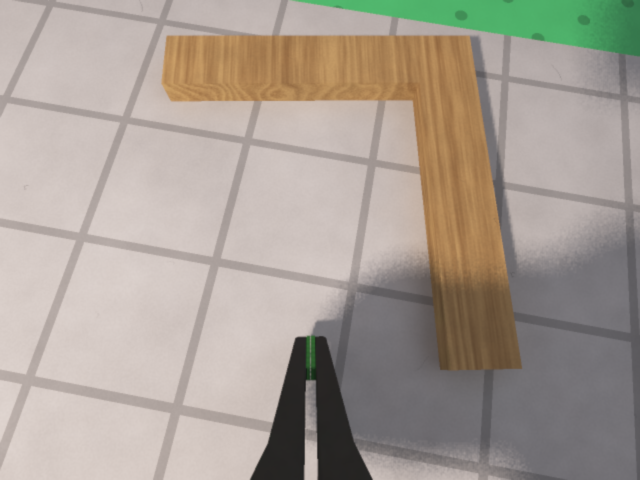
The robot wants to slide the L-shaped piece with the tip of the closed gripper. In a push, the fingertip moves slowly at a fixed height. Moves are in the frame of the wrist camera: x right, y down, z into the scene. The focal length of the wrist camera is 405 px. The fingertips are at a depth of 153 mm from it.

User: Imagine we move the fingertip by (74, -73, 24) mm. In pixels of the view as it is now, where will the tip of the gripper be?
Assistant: (480, 159)

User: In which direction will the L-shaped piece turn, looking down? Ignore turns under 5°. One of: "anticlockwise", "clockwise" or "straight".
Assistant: anticlockwise

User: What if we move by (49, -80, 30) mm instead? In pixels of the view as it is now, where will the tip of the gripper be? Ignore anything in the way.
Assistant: (419, 147)

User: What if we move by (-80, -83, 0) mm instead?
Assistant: (99, 122)
